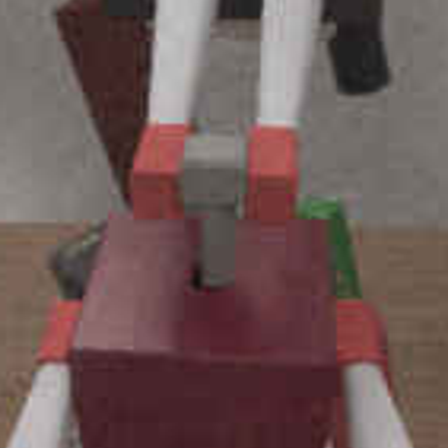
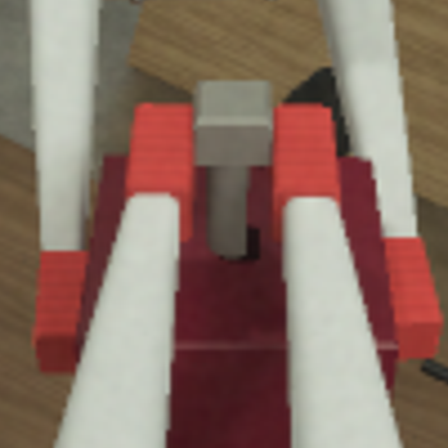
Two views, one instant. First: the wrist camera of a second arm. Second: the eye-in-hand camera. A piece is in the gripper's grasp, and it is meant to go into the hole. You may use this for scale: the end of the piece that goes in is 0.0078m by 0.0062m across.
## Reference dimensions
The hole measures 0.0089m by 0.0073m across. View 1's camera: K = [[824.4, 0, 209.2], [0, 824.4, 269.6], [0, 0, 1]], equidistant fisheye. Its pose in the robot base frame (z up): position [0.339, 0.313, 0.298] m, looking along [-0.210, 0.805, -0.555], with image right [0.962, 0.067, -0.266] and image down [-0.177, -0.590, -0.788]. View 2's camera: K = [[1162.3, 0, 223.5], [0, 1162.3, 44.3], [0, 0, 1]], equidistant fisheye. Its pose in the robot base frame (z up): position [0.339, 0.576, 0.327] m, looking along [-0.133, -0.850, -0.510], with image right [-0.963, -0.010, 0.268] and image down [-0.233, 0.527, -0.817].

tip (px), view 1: [214, 275]
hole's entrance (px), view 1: [207, 275]
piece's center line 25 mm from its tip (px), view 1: [214, 159]
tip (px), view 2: [231, 241]
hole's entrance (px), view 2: [241, 243]
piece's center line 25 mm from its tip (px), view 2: [233, 111]
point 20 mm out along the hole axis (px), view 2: [243, 140]
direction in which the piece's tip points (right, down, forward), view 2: [-0.01, 0.85, 0.53]
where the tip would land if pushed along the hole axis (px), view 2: [231, 242]
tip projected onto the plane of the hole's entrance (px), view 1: [214, 276]
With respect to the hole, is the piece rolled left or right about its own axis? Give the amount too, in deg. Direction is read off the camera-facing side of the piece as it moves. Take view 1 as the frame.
Hard to tell from this view: probably between 25° left and 6° right. A closer look or another angle would help.
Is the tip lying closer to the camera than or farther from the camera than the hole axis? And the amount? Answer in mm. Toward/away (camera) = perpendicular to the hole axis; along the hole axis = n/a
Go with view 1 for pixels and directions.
0 mm
